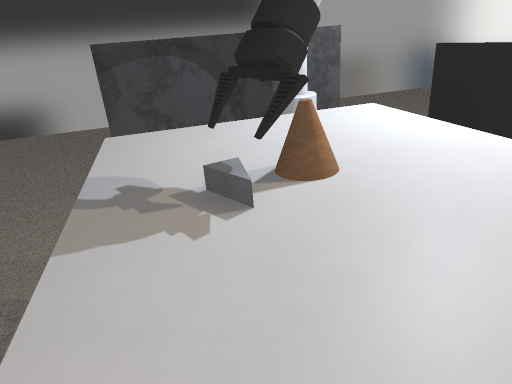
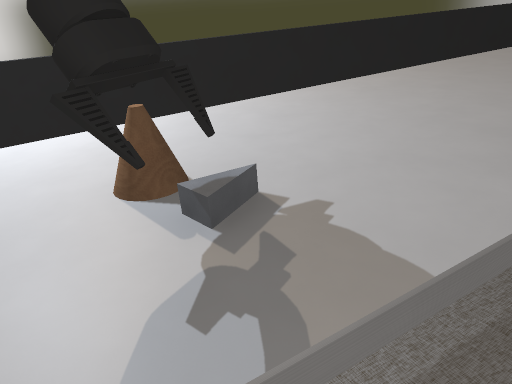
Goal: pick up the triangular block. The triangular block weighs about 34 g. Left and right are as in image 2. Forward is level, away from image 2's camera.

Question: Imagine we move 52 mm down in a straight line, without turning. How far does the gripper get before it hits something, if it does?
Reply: About 31 mm
